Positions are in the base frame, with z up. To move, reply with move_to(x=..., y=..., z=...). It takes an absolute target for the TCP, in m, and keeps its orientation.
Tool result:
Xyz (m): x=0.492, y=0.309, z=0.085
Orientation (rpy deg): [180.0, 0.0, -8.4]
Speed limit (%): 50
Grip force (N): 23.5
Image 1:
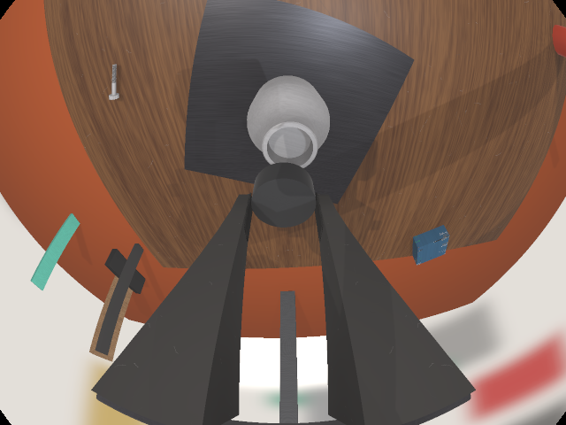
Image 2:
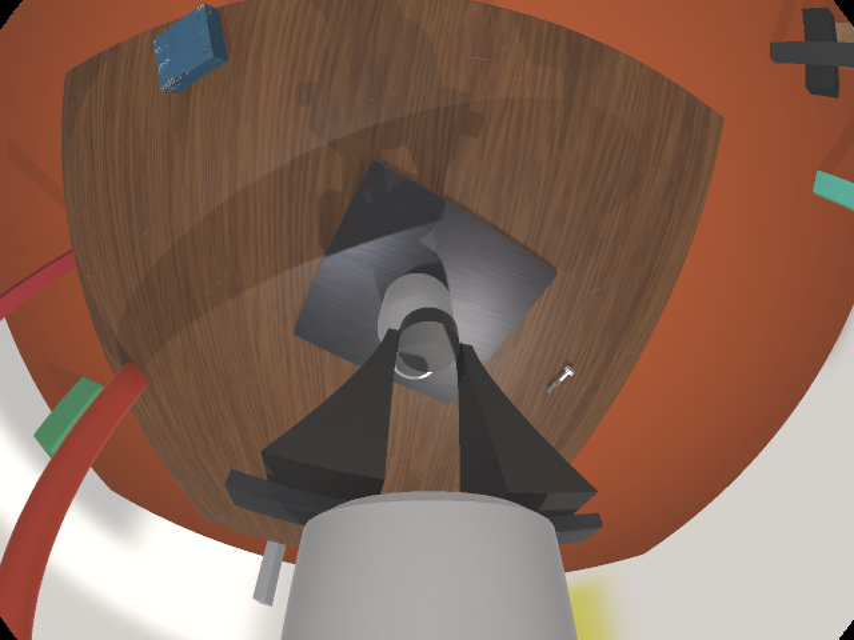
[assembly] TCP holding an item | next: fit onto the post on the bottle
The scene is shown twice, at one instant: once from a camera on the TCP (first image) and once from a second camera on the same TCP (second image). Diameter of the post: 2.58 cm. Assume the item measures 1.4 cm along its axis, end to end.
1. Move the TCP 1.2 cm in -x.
move_to(x=0.480, y=0.309, z=0.085)
